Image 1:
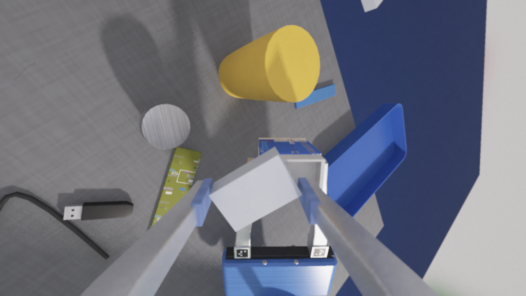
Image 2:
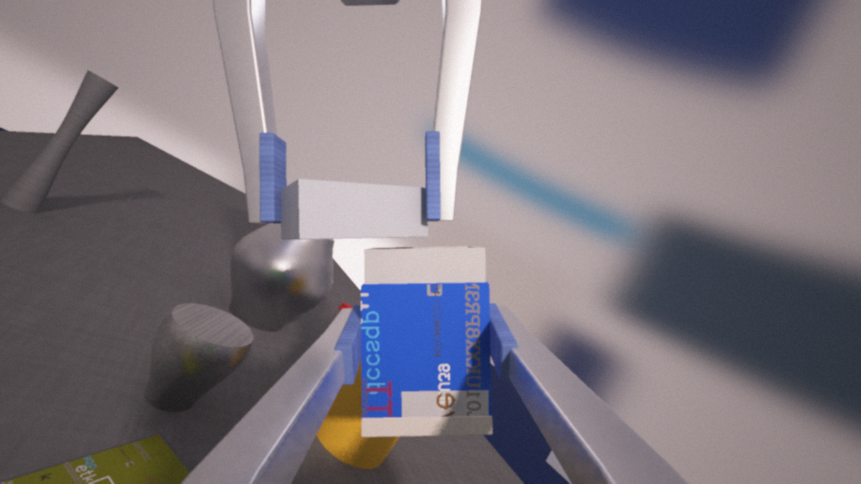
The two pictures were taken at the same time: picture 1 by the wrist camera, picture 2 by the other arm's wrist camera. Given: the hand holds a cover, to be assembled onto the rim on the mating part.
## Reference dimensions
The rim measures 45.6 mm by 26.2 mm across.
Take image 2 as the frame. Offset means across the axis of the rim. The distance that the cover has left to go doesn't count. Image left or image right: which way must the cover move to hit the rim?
Image right
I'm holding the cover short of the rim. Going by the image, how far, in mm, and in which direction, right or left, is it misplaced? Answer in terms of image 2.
28 mm, left
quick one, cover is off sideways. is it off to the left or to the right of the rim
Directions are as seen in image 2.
to the left
